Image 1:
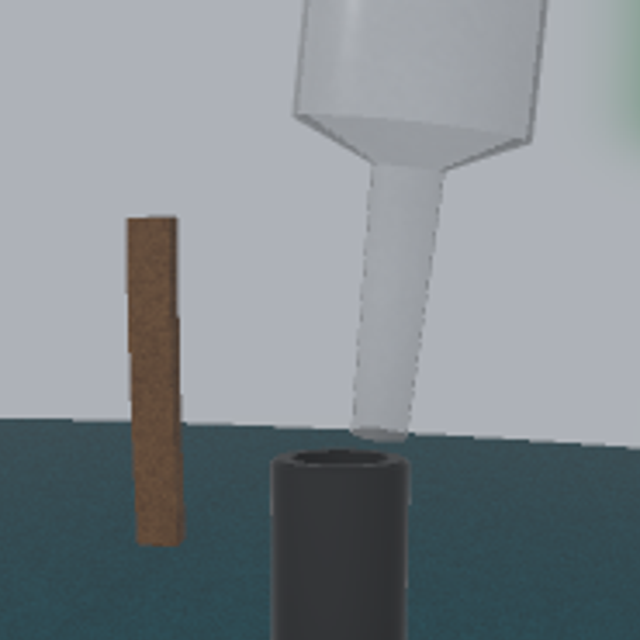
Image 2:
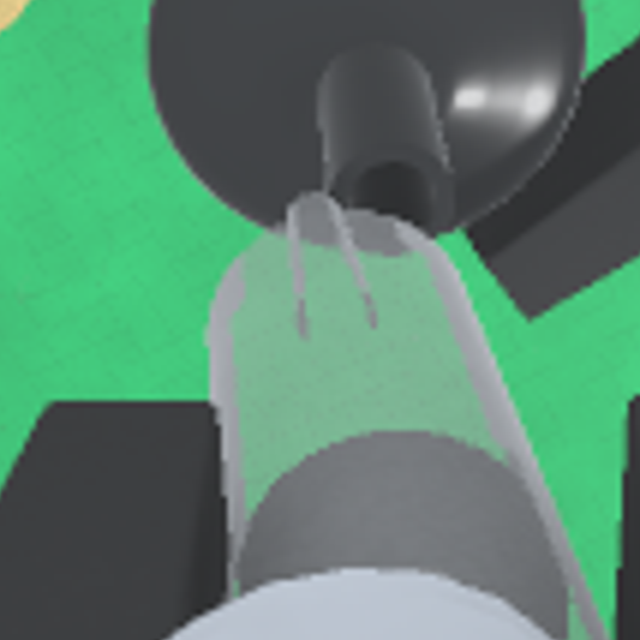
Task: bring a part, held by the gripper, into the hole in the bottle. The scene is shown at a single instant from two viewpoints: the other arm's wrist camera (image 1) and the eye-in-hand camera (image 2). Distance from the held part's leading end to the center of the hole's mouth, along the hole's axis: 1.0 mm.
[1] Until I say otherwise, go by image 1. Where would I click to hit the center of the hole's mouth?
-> (340, 457)
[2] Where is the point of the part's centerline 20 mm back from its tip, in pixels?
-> (406, 179)
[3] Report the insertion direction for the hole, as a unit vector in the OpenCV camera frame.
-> [-0.01, 0.97, 0.26]
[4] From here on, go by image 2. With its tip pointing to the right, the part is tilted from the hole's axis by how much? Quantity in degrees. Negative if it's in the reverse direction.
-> -3
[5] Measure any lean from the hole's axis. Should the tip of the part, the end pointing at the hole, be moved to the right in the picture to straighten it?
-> Yes
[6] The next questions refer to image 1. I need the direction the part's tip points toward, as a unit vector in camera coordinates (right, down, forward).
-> [-0.10, 0.93, 0.36]
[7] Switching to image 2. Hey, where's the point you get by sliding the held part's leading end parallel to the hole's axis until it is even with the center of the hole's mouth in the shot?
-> (313, 212)
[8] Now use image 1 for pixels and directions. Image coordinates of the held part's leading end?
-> (379, 434)
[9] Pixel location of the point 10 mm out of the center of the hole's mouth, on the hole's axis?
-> (340, 320)
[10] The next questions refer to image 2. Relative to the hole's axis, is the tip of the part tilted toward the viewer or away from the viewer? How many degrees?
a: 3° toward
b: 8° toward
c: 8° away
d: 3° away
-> c
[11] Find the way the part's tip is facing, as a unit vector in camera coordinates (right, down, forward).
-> [-0.08, -0.29, 0.95]
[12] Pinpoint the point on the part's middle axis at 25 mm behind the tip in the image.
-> (341, 340)
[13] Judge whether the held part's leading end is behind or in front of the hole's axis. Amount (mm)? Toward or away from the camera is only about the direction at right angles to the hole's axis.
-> 0.0 mm
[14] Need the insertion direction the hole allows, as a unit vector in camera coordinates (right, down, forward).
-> [-0.04, -0.42, 0.91]
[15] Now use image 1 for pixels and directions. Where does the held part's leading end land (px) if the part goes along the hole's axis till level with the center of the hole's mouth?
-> (378, 447)
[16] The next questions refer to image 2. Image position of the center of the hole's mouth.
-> (392, 202)
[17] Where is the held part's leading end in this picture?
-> (314, 218)
